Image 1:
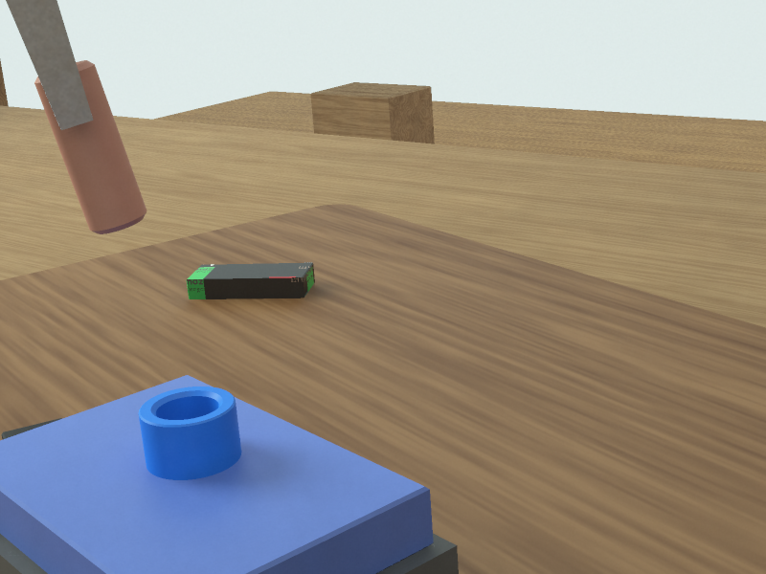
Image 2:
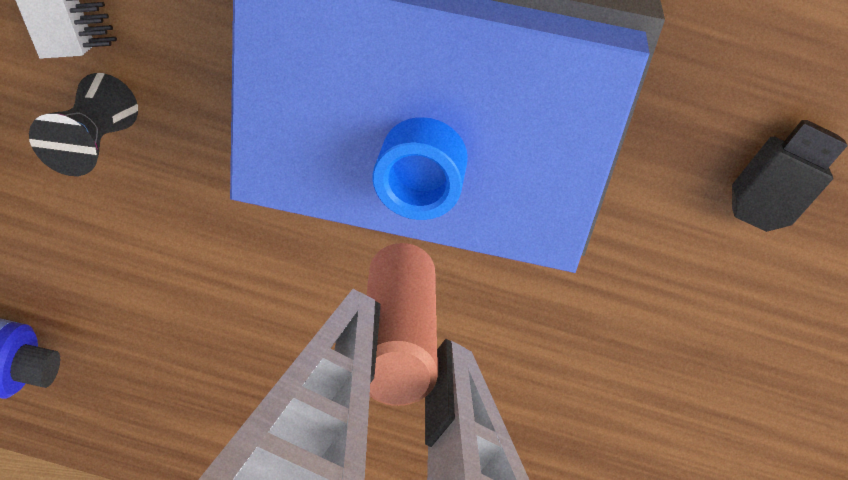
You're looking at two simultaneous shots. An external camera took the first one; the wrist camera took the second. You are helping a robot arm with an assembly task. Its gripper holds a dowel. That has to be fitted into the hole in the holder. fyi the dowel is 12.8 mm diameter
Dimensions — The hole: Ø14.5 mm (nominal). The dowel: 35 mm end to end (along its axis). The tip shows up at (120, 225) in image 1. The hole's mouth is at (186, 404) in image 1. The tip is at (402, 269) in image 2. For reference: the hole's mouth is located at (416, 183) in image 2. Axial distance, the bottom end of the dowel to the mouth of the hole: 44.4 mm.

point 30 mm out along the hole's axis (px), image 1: (170, 280)
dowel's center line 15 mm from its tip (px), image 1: (96, 159)
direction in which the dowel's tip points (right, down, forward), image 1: [0.27, 0.91, 0.31]
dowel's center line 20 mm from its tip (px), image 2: (399, 326)
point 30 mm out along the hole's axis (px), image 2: (395, 256)
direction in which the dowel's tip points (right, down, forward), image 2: [0.00, -0.47, 0.88]
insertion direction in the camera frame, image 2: [0.15, -0.58, 0.80]
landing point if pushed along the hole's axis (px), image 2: (433, 156)
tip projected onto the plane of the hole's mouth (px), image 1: (147, 413)

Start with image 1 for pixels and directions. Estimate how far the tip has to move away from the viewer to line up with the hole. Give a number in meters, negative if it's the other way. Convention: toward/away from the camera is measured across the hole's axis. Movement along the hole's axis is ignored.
0.0014

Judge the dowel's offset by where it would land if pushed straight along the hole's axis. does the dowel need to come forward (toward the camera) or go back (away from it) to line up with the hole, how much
back, 1.4 mm

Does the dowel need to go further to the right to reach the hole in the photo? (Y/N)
Y

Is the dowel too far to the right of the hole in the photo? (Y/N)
N

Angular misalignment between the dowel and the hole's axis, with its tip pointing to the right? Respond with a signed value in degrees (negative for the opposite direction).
11

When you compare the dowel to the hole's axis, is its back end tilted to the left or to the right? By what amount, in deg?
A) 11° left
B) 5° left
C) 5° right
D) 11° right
A

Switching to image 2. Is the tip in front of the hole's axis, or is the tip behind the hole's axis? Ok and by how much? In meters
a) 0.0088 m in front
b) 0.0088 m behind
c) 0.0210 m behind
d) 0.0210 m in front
a

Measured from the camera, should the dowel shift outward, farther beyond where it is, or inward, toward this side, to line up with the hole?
Outward
